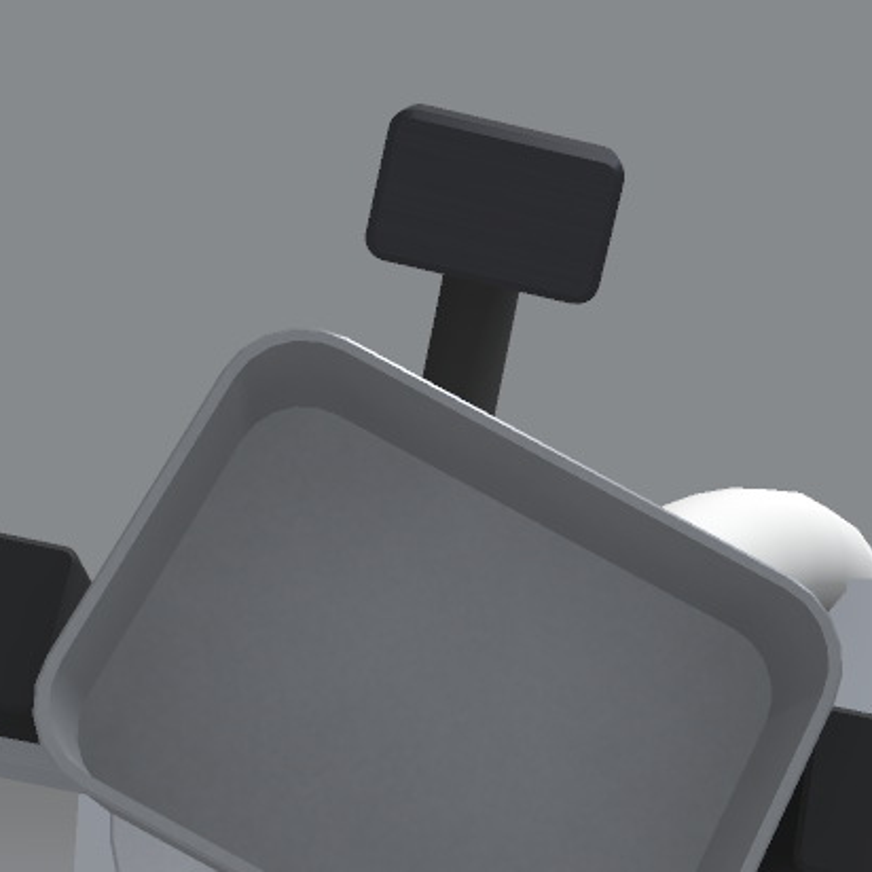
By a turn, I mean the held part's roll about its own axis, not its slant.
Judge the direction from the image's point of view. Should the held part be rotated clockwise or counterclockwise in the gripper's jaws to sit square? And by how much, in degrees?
Counterclockwise, 17°

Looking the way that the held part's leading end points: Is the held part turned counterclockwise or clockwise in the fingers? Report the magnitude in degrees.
Counterclockwise, 17°
